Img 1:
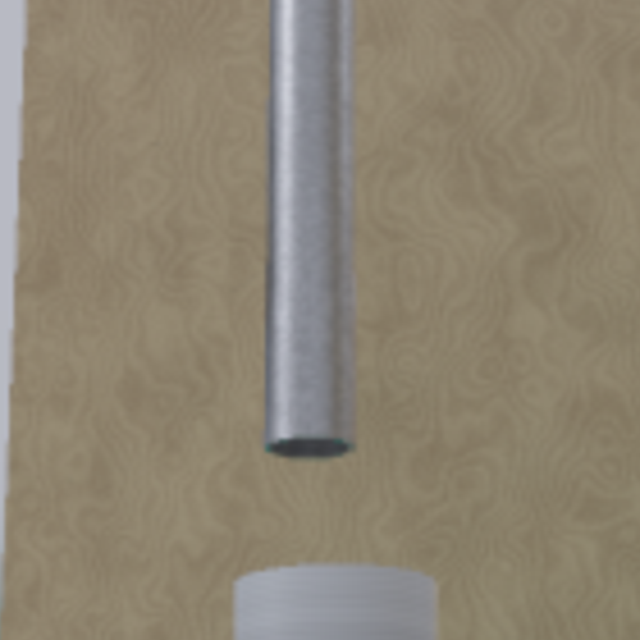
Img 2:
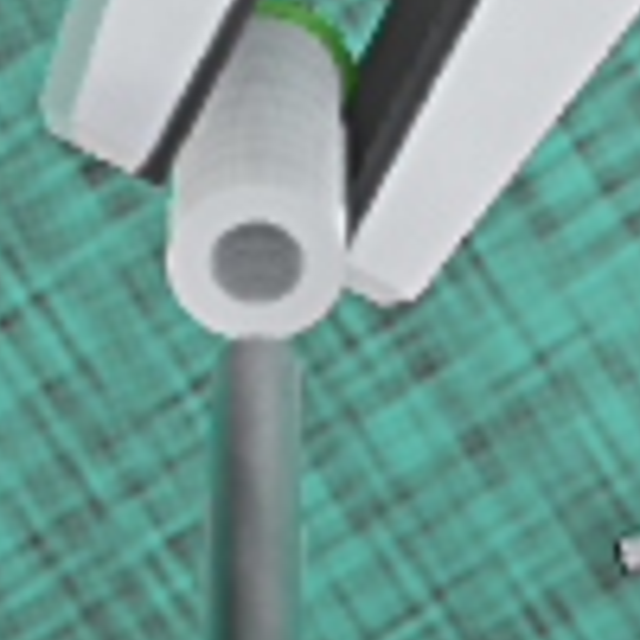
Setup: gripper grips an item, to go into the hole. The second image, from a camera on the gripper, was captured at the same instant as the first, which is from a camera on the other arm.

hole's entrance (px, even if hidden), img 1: [335, 584]
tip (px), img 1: [310, 448]
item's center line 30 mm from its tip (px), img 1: [311, 80]
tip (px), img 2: [255, 372]
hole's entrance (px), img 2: [256, 263]
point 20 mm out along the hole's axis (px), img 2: [254, 398]
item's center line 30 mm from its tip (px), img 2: [252, 605]
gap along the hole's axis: 10.5 mm
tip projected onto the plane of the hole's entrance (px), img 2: [256, 303]
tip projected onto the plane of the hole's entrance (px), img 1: [309, 592]
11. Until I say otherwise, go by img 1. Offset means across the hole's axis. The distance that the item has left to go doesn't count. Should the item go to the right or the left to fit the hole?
It should go to the right.
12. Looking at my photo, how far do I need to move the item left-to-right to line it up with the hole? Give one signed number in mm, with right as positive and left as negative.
+1.9 mm
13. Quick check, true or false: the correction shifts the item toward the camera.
True
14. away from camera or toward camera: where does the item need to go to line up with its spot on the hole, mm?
toward camera, 3.2 mm
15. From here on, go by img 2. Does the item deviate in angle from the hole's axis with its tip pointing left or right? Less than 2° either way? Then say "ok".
ok
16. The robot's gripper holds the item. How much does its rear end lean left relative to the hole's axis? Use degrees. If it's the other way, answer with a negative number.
0
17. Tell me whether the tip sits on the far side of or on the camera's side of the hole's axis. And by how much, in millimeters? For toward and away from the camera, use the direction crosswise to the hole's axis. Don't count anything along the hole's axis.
far side, 3.7 mm
